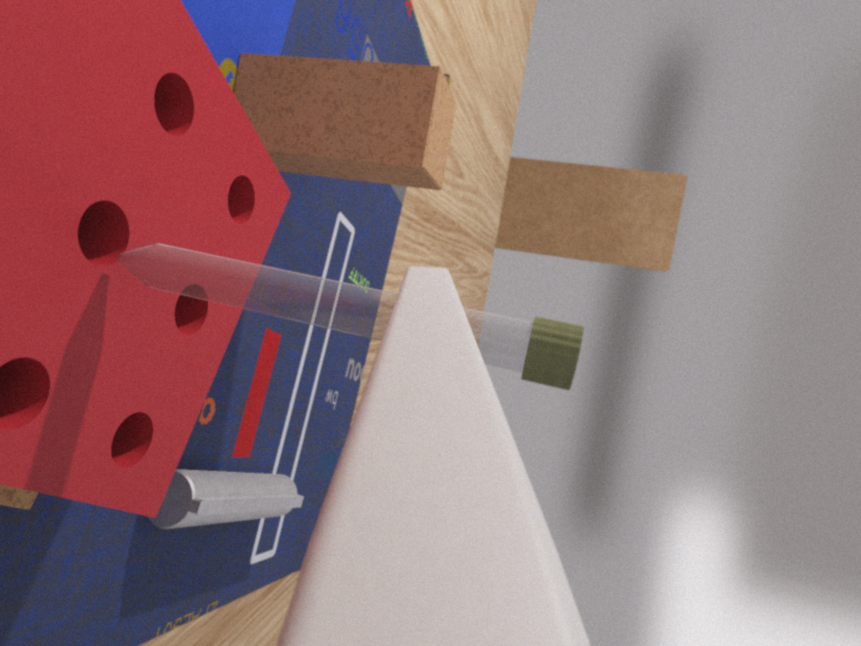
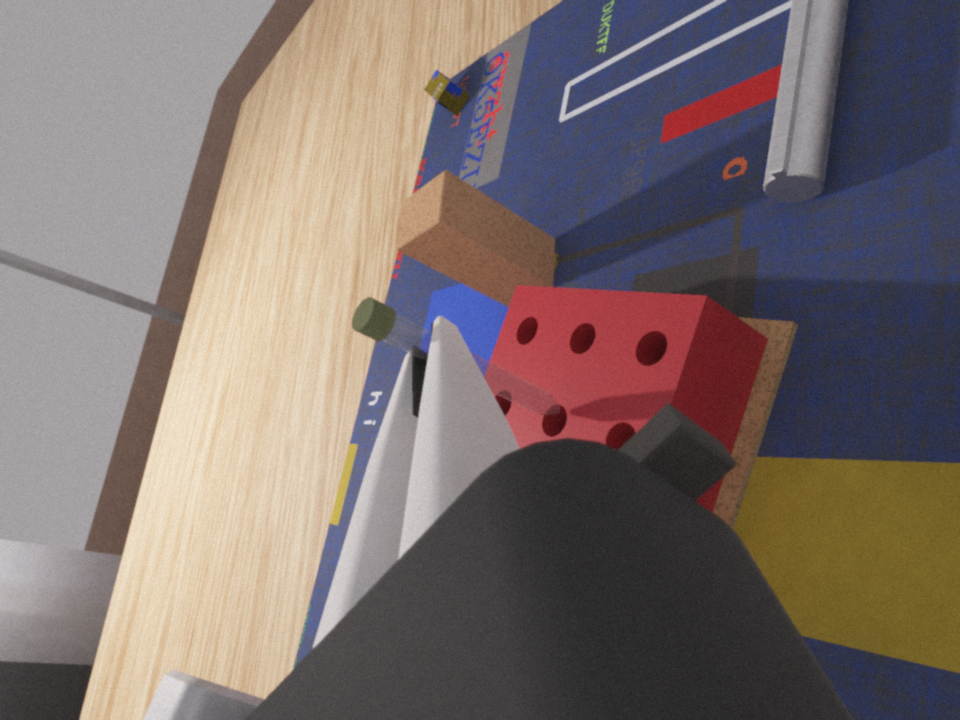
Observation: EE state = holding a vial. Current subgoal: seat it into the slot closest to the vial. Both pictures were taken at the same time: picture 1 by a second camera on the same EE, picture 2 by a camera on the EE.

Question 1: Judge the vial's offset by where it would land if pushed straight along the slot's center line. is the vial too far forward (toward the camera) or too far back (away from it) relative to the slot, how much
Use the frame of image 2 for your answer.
too far forward, 2.5 mm

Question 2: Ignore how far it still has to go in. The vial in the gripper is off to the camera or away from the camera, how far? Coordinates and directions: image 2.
To the camera, 2.5 mm.

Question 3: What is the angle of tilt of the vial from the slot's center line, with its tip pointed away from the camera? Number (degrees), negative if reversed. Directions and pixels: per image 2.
1

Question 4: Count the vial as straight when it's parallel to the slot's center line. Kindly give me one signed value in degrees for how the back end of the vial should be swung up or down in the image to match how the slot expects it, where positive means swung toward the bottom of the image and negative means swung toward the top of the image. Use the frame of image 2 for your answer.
+3°
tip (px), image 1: (121, 258)
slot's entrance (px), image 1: (105, 233)
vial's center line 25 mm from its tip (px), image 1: (237, 283)
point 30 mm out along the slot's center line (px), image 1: (244, 256)
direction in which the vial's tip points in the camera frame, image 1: [-0.96, -0.21, 0.20]
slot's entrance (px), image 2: (554, 420)
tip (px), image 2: (557, 410)
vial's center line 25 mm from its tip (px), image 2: (511, 387)
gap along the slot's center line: 2.5 mm
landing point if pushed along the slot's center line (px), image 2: (562, 412)
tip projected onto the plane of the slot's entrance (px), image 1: (110, 256)
